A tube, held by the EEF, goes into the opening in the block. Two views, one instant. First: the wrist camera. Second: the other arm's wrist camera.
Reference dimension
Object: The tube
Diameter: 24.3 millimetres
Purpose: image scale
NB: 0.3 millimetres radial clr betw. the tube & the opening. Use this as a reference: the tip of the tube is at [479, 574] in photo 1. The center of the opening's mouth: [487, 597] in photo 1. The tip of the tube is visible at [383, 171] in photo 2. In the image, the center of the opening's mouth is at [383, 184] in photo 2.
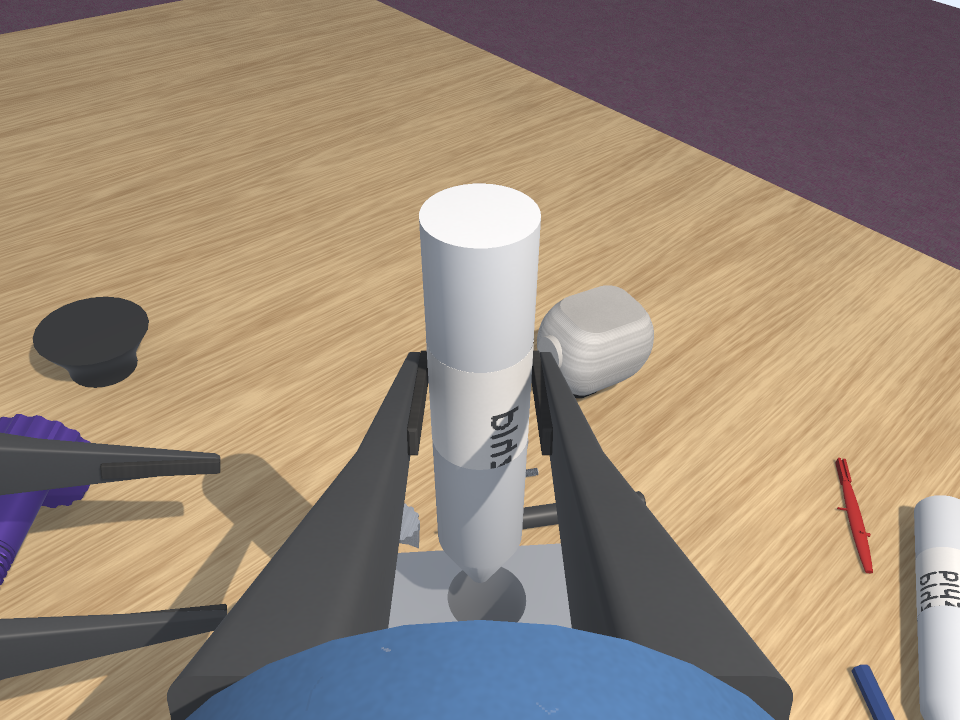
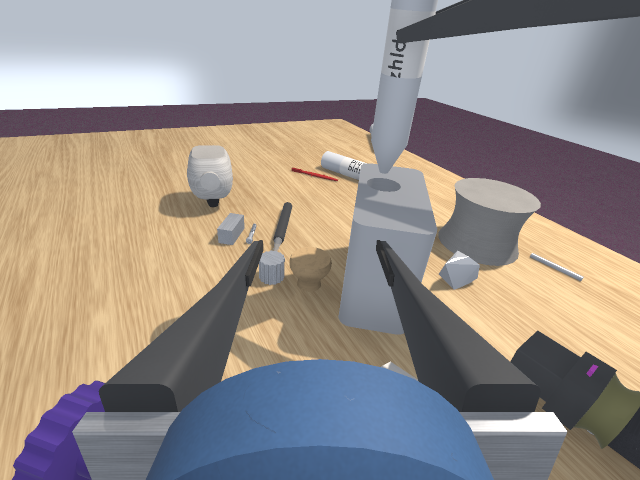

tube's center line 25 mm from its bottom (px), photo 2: [390, 137]
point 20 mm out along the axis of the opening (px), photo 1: [492, 561]
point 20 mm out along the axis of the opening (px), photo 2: [388, 158]
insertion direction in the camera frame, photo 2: [-0.08, 0.83, 0.55]
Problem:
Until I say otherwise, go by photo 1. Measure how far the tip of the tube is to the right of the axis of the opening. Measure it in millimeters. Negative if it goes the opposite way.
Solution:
-3.2
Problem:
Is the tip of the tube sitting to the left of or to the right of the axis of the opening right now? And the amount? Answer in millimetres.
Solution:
left, 3.2 mm
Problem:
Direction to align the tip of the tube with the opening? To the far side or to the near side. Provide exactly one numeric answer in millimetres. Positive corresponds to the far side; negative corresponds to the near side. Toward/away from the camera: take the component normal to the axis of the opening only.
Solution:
-1.1
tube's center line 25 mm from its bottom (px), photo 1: [479, 525]
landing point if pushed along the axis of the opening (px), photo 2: [381, 185]
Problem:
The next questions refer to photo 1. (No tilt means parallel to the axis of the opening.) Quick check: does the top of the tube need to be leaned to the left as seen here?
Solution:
No.
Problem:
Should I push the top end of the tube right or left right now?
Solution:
Right
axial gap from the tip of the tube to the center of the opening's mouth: 10.7 mm
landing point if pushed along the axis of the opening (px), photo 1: [477, 593]
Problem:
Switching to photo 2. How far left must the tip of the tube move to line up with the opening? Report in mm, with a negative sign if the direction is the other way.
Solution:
-1.6
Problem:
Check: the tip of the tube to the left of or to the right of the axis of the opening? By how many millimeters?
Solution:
left, 1.6 mm
